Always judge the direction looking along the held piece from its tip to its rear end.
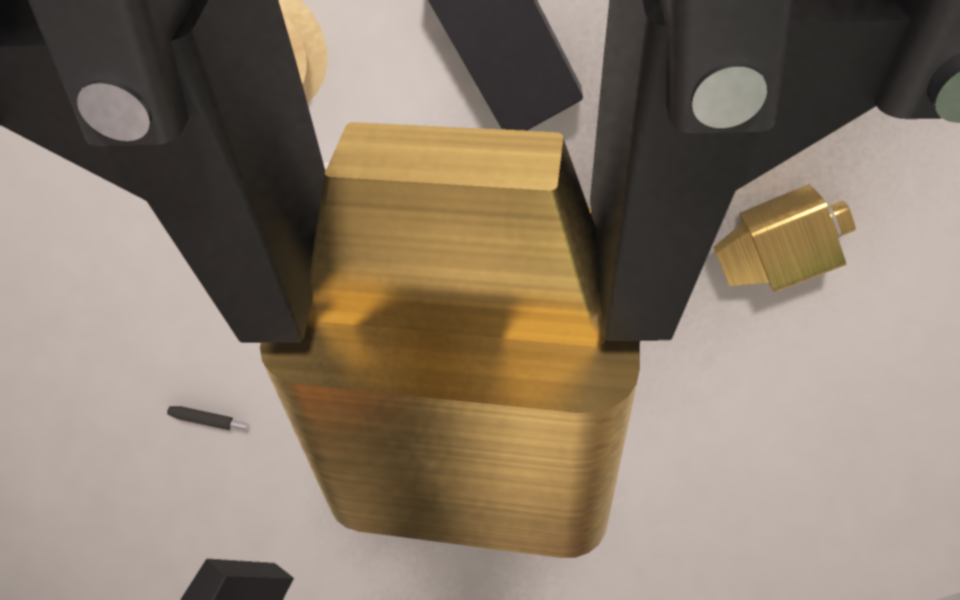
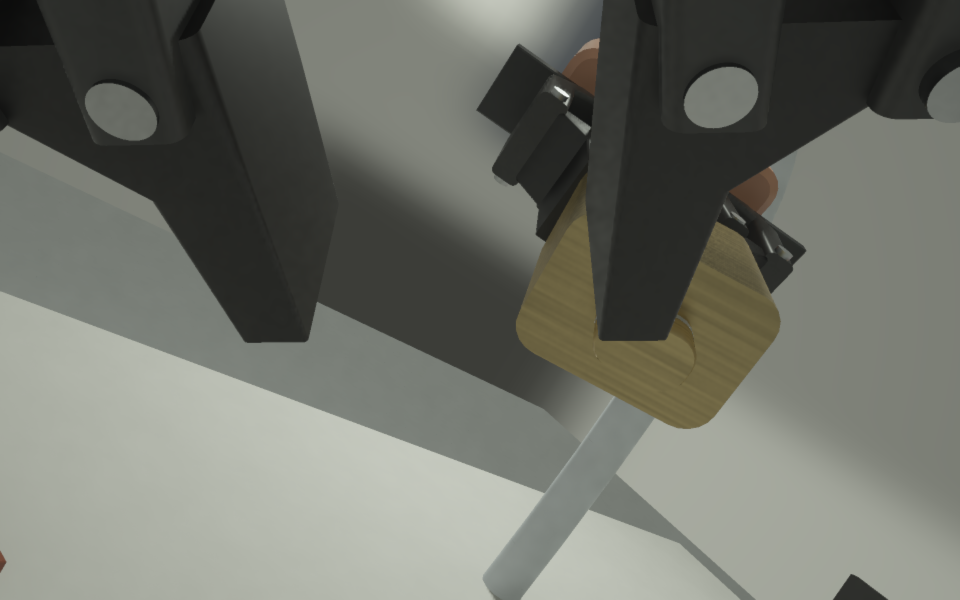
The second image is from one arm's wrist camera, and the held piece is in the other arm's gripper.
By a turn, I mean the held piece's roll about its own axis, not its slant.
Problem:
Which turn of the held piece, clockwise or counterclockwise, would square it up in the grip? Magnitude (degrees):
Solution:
clockwise, 7°
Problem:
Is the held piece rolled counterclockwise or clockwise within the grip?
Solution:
counterclockwise
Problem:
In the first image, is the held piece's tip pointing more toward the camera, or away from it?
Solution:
away
